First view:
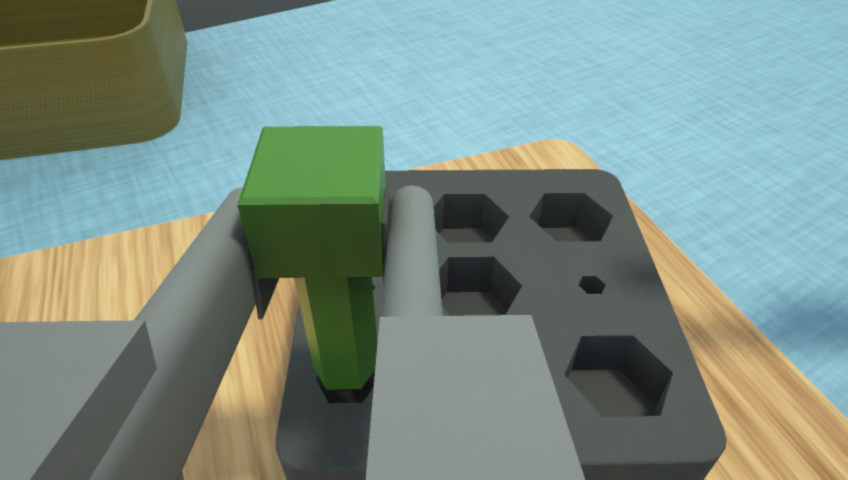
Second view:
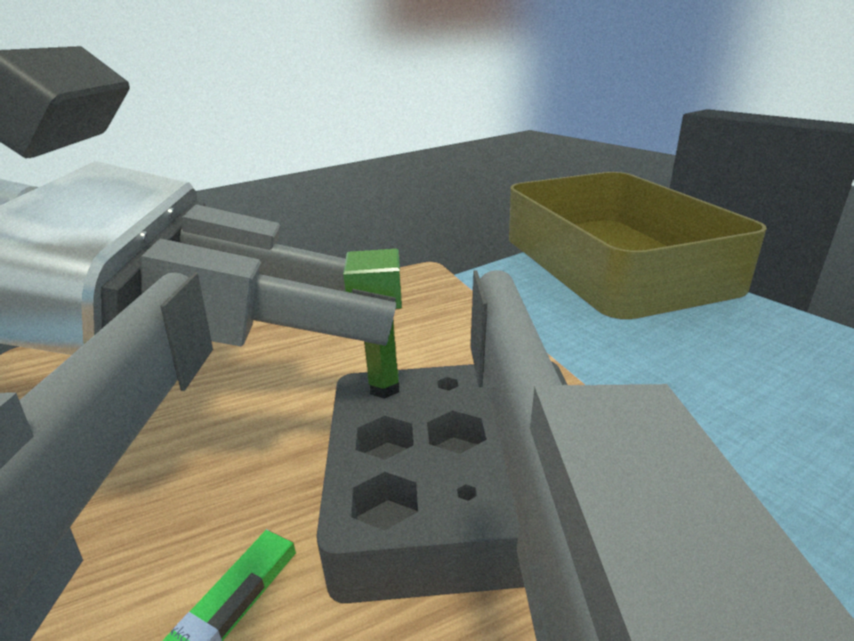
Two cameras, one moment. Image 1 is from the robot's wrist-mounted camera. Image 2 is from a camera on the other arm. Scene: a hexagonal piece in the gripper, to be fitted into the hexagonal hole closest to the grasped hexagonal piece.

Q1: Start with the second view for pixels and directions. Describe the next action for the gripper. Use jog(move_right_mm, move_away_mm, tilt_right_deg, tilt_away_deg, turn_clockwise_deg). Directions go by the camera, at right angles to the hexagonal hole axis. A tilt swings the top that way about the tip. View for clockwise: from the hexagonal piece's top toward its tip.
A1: jog(0.0, 0.0, 0, 0, 0)
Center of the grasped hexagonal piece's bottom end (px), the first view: (346, 364)
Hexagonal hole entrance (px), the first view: (347, 378)
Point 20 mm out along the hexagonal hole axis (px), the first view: (341, 336)
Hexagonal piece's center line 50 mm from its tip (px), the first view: (327, 237)
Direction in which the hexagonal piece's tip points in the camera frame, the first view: [-0.01, 0.73, 0.69]
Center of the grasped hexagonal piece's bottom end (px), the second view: (383, 378)
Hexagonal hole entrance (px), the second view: (384, 388)
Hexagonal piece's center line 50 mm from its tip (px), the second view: (375, 299)
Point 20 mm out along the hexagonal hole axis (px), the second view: (381, 358)
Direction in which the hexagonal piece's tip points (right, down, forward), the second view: [0.04, 0.87, 0.49]
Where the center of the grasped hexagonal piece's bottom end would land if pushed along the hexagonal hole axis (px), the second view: (384, 388)
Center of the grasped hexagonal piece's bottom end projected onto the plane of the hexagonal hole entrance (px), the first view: (348, 378)
